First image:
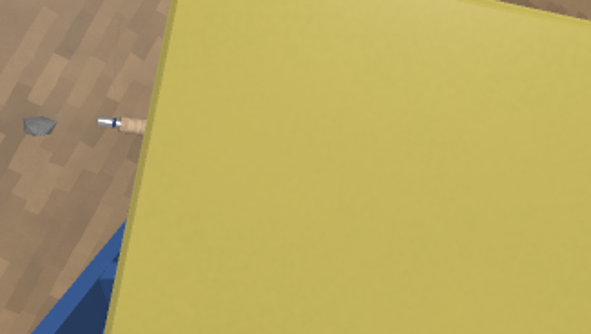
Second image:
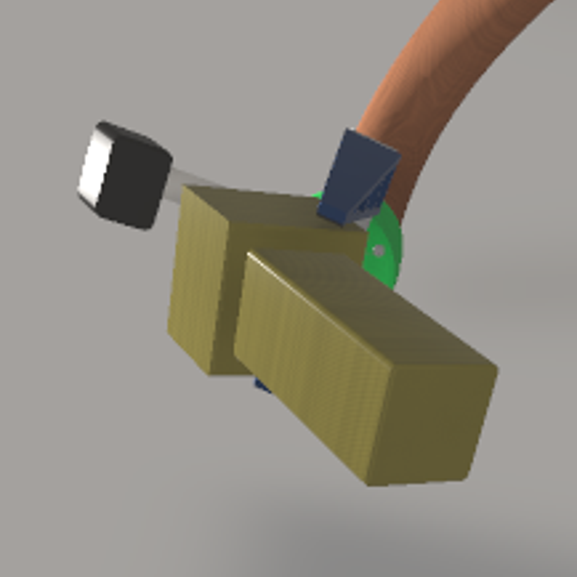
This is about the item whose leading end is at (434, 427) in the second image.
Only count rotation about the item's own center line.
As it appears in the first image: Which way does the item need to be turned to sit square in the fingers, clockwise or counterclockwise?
counterclockwise

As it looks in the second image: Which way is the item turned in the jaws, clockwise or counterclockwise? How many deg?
counterclockwise, 12°

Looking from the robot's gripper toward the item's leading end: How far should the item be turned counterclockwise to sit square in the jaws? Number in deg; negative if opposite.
+12

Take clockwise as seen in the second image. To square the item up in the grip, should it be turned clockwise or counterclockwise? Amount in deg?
clockwise, 12°

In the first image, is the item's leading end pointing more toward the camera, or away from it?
away
